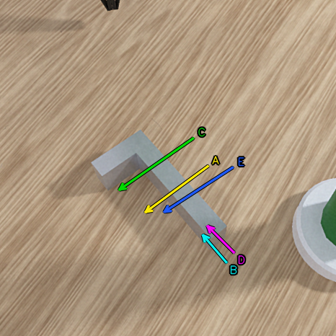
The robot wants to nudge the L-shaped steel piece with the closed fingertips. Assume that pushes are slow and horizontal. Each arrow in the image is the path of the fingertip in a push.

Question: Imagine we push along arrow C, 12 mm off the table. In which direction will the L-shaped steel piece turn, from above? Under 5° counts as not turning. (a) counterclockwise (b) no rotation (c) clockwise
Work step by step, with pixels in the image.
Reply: The push goes from [193, 138] to [119, 189].
In the image, it goes mostly left.
The center of mass is at [160, 182].
The push's line passes above the center of mass.
Pushing left, above the center of mass, turns it counterclockwise.
Answer: a
